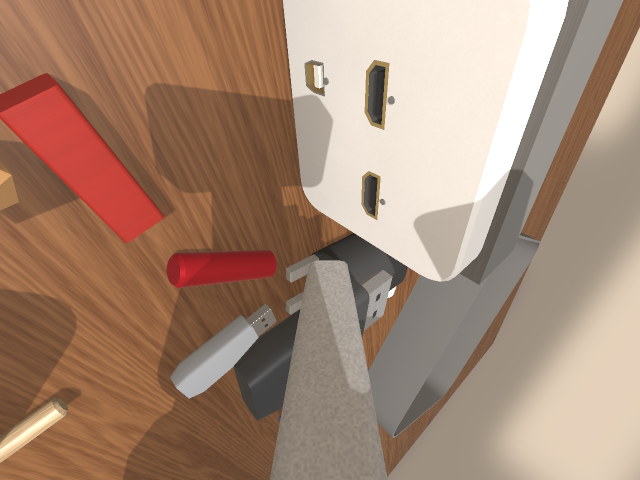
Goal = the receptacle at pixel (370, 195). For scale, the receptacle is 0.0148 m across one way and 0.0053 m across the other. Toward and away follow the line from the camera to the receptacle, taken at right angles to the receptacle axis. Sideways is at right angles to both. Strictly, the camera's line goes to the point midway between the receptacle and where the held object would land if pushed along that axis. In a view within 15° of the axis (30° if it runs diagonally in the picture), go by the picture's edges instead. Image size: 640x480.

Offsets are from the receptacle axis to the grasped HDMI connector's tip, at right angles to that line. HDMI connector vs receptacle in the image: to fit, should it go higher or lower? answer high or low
high

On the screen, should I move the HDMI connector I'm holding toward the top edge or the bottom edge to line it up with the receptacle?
top

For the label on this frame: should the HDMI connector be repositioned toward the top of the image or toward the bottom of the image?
Top

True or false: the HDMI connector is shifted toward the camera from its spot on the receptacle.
True

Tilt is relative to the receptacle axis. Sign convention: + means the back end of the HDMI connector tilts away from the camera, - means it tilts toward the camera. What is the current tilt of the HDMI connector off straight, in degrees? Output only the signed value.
-2

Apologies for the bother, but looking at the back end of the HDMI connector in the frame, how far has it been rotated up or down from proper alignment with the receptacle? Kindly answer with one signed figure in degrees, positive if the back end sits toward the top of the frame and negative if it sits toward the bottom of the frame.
+2°

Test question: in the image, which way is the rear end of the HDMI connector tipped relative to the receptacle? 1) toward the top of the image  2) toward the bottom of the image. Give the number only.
1
